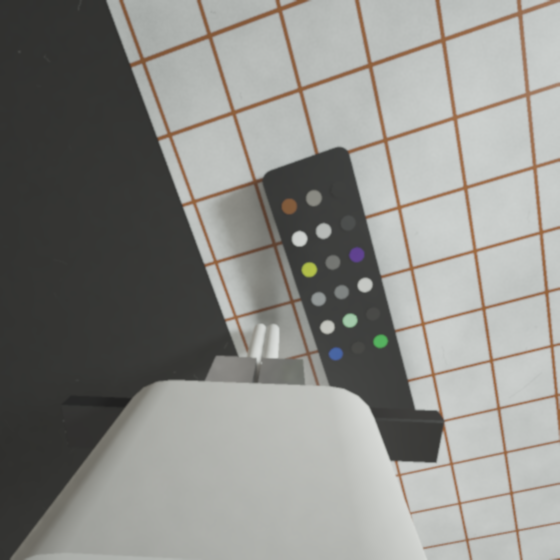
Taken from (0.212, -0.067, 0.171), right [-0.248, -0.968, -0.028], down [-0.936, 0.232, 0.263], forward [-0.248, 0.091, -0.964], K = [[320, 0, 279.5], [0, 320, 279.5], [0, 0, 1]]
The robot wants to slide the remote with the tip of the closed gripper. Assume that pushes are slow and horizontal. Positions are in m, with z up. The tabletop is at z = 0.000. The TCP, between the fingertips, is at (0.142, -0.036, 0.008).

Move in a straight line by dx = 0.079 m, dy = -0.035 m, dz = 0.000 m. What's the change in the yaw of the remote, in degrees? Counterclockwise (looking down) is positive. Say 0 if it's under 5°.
-12

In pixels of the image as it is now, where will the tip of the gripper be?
(294, 171)

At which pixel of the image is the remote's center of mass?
(345, 307)

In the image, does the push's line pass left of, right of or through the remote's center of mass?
Left of it

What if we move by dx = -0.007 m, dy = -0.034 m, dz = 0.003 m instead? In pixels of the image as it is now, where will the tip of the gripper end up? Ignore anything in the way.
(330, 336)
